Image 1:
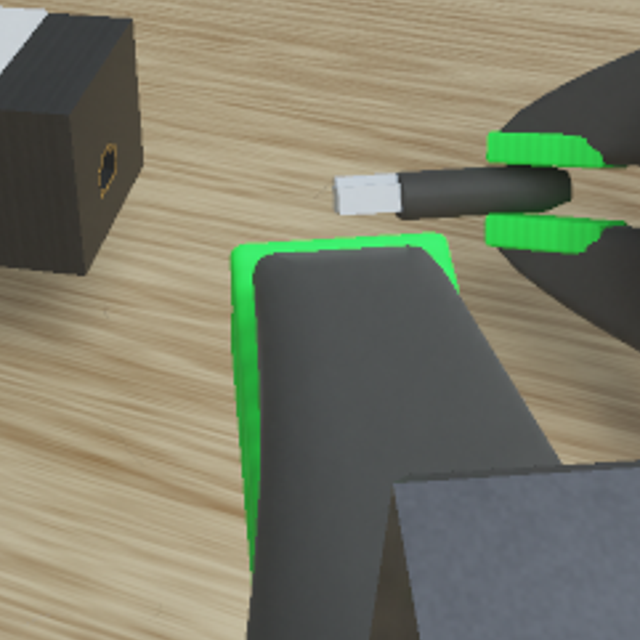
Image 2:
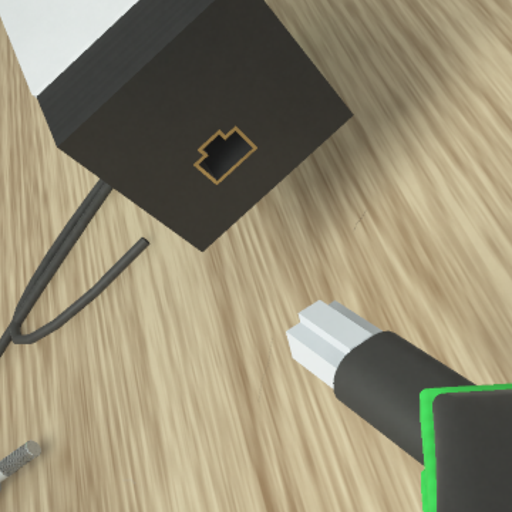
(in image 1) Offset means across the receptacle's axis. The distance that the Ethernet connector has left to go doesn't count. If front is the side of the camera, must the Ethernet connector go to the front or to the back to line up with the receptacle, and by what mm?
To the back, 4.6 mm.
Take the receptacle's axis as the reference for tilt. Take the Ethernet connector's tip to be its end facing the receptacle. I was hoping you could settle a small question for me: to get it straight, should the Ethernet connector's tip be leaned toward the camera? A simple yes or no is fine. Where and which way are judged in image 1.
No
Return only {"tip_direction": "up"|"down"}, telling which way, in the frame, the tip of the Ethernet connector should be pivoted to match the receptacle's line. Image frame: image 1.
{"tip_direction": "up"}
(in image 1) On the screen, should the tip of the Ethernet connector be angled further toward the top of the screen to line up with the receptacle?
Yes
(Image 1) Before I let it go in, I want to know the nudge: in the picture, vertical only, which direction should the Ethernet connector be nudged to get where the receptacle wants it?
Up
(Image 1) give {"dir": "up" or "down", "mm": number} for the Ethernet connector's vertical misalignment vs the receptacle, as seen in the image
{"dir": "down", "mm": 2.1}
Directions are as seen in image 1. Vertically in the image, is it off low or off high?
Low
